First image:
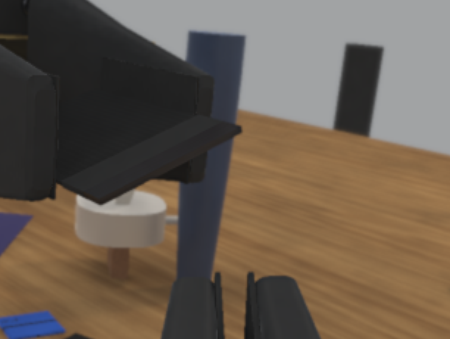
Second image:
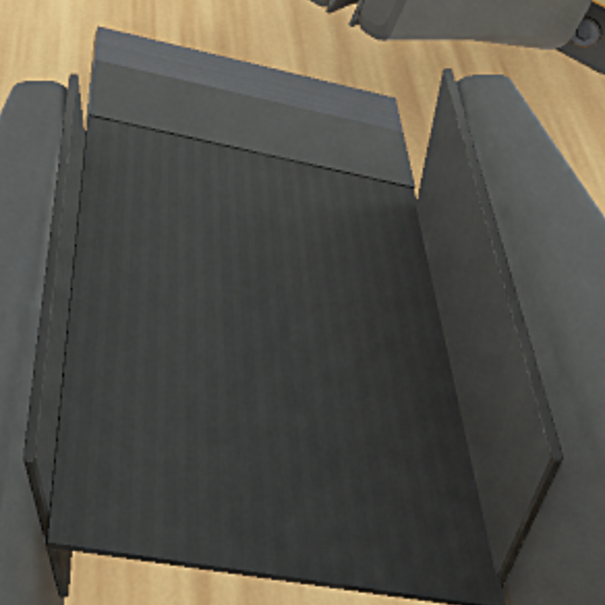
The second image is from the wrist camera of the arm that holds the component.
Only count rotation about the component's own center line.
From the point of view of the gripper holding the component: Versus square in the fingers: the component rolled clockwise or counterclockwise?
clockwise

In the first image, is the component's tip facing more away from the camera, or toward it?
toward

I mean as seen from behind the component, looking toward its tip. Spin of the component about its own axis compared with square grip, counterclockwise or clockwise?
clockwise

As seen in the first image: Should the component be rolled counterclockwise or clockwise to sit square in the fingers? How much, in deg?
clockwise, 19 deg
